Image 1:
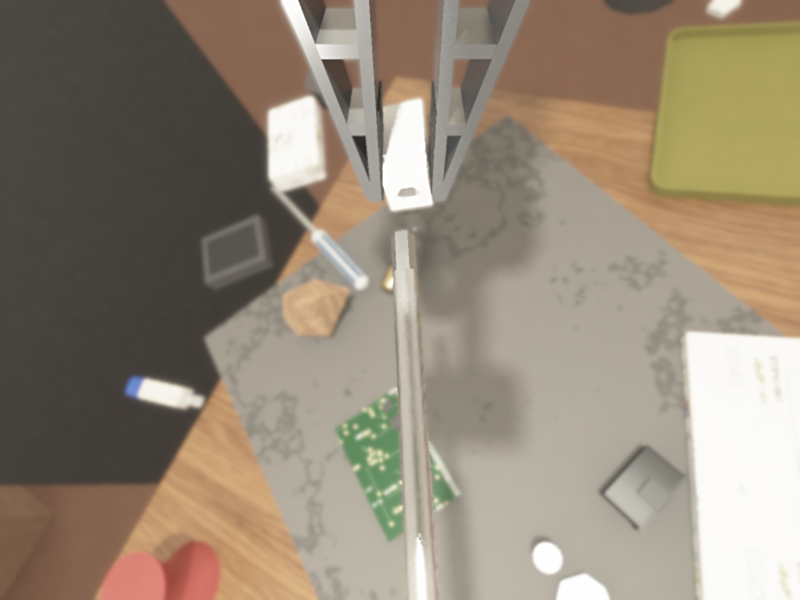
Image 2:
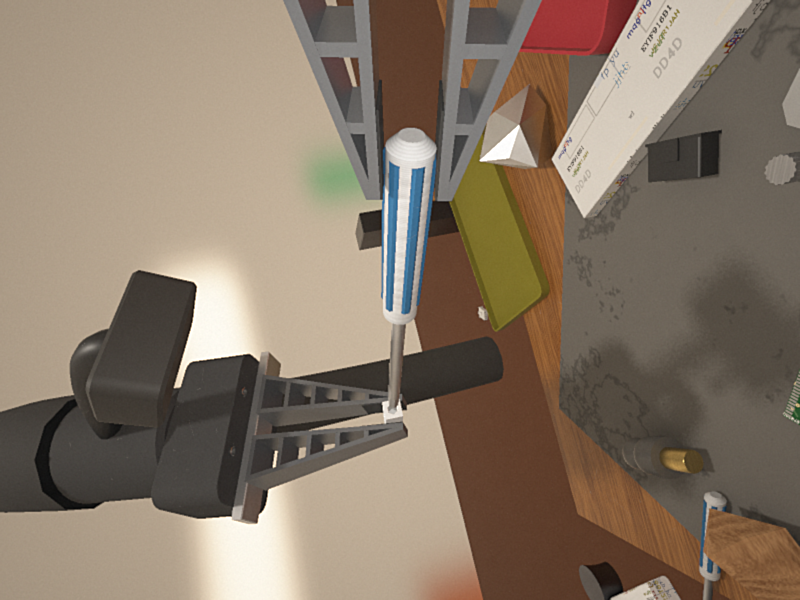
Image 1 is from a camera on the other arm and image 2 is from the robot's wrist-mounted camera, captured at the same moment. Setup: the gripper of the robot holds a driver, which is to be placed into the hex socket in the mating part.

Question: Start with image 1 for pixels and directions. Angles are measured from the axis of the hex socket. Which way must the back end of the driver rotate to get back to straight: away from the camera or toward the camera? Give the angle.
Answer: Toward the camera, 3°
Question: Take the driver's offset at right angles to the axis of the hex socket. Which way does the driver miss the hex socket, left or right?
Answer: left
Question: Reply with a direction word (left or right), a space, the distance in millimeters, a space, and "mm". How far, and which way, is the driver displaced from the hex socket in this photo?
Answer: left 2 mm
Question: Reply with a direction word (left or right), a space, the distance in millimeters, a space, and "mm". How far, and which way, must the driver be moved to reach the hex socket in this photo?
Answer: right 2 mm
